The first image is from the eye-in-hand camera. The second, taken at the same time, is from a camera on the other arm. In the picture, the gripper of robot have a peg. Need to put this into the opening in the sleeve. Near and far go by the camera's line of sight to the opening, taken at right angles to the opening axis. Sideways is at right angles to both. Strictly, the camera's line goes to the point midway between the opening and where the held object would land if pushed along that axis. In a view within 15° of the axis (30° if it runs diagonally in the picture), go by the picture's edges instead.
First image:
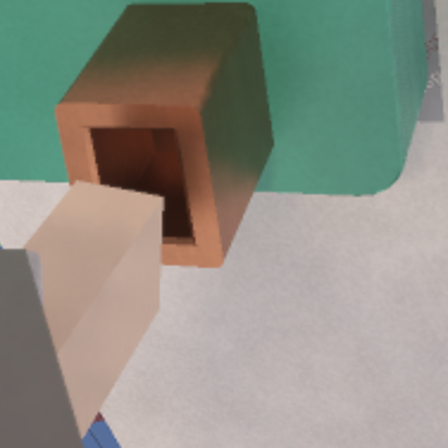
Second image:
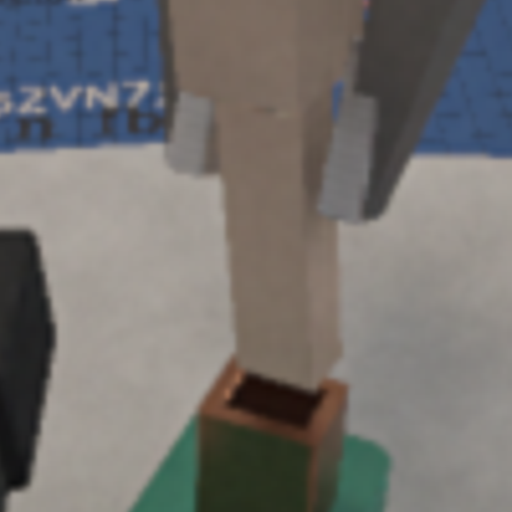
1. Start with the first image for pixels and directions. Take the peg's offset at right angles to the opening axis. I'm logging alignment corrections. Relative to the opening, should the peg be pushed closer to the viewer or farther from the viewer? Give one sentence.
It should be pushed closer to the viewer.
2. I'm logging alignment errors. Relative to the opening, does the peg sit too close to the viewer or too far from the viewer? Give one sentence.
It sits too far from the viewer.
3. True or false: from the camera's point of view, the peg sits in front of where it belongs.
False
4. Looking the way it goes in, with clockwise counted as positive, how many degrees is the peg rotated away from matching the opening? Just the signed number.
+9
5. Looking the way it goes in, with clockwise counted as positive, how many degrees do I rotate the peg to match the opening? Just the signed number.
-9
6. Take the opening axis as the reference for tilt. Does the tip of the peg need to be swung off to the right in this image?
No.
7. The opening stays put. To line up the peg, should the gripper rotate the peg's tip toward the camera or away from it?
Rotate the tip 5° toward the camera.
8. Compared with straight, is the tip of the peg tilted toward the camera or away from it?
The tip is tilted 5° away from the camera.
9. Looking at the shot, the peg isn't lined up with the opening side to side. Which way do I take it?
Left
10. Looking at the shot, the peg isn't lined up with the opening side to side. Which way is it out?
Right
